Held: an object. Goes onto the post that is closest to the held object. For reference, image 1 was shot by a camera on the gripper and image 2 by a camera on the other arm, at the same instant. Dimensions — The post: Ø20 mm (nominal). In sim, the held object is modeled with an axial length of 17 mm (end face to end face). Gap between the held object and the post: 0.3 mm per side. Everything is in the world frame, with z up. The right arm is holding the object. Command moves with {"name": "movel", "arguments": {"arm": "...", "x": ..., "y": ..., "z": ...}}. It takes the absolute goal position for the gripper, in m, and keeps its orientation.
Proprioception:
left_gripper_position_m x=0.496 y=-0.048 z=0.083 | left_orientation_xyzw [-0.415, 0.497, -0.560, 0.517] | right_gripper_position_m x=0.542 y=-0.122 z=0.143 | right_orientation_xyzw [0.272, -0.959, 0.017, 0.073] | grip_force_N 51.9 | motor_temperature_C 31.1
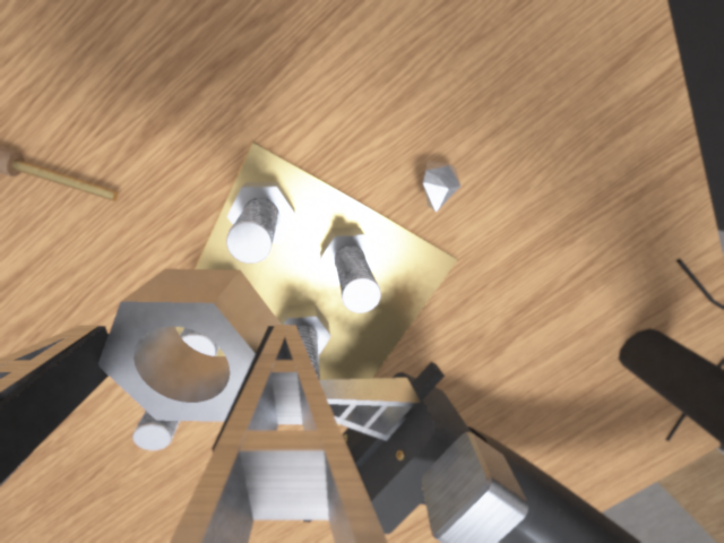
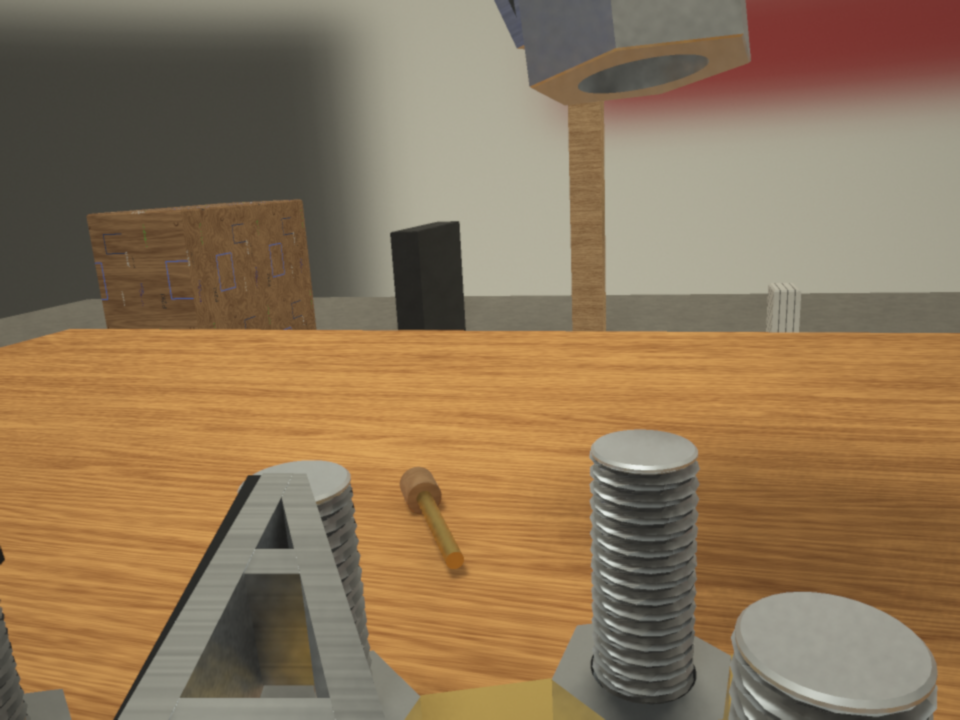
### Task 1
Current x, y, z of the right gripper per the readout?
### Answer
x=0.542 y=-0.122 z=0.143
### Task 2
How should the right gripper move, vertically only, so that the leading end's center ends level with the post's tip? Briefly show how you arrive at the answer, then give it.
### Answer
Now at x=0.542 y=-0.122 z=0.143
Move by x=0.000 y=0.000 z=-0.064
x: 0.542 + 0.000 = 0.542
y: -0.122 + 0.000 = -0.122
z: 0.143 - 0.064 = 0.079
=> {"name": "movel", "arguments": {"arm": "right", "x": 0.542, "y": -0.122, "z": 0.079}}
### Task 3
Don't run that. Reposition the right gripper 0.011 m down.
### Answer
{"name": "movel", "arguments": {"arm": "right", "x": 0.542, "y": -0.122, "z": 0.132}}
